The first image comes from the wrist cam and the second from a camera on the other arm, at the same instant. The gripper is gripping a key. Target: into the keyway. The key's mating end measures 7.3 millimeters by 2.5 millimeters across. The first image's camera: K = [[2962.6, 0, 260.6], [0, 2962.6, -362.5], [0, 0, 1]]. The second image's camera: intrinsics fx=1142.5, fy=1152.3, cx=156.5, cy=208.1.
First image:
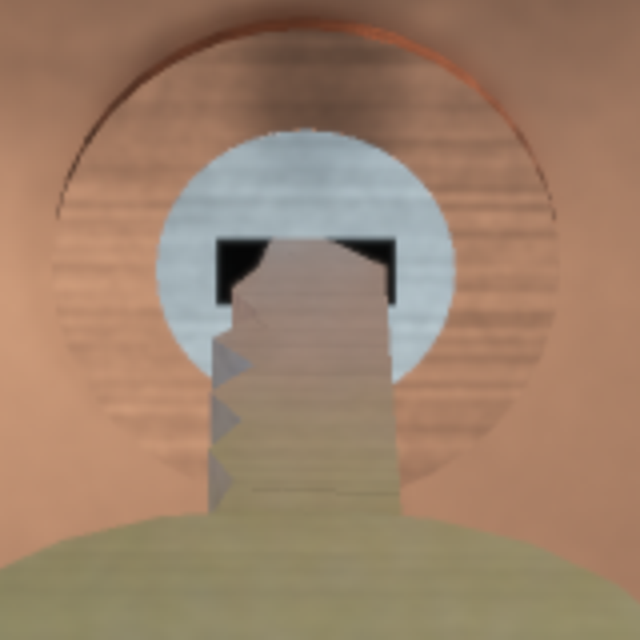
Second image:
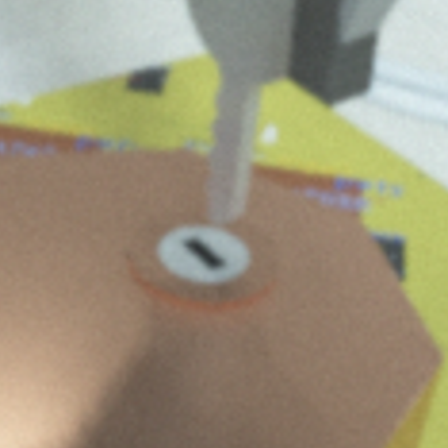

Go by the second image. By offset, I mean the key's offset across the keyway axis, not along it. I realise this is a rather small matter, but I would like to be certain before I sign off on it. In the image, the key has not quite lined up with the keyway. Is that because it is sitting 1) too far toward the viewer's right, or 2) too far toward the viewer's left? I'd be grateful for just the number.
1

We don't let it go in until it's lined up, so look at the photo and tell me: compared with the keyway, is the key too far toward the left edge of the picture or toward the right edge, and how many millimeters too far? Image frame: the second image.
Toward the right edge, 2 mm

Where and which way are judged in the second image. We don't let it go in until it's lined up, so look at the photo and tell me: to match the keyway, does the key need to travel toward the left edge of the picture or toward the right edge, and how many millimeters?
Toward the left edge, 2 mm

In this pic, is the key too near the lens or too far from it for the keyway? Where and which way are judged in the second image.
Too far
